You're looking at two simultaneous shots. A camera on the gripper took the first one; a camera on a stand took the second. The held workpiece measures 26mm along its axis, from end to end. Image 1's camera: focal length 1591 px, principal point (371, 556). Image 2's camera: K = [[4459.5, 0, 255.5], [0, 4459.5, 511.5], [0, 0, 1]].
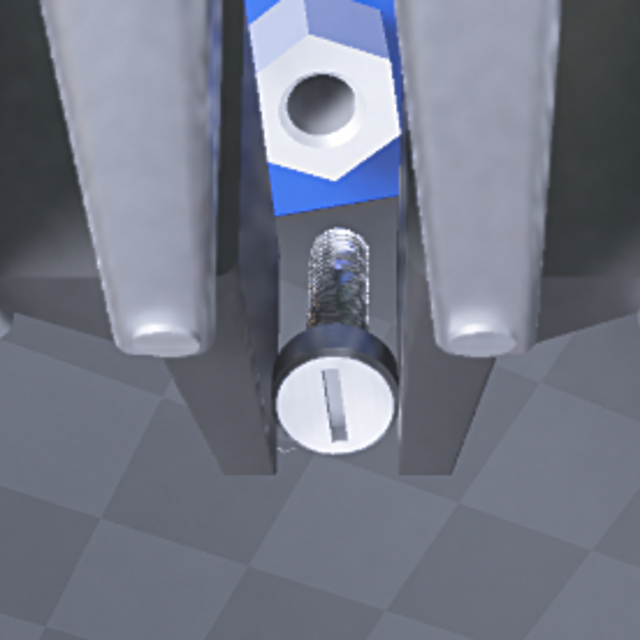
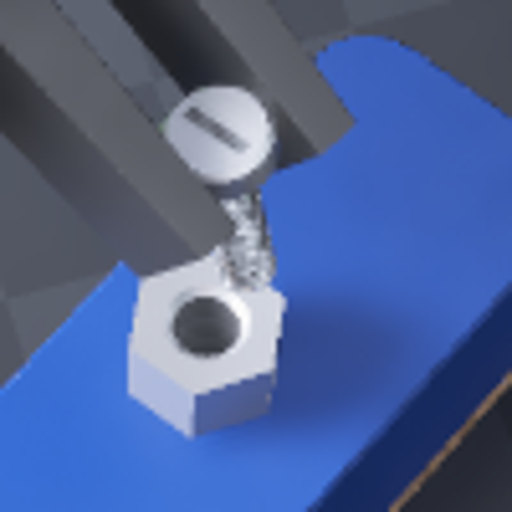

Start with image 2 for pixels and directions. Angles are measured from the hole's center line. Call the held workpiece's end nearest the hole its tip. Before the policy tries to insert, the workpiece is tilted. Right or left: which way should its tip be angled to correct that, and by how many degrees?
Left, 10 degrees
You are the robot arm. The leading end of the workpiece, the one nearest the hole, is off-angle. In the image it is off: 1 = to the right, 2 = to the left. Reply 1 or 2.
1
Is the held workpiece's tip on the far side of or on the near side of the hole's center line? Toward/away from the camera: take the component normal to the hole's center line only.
near side
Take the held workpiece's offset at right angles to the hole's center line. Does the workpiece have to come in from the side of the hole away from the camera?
No
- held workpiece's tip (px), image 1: (339, 253)
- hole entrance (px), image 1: (322, 110)
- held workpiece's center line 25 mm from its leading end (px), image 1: (335, 396)
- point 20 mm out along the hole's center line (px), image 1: (338, 225)
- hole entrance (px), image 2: (207, 322)
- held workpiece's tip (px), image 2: (248, 269)
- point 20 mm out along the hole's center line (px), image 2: (214, 229)
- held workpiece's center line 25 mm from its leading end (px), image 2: (218, 138)
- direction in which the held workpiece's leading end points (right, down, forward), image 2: [0.12, 0.47, 0.88]
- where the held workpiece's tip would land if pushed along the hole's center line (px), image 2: (240, 351)
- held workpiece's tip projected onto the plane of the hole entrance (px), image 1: (325, 150)
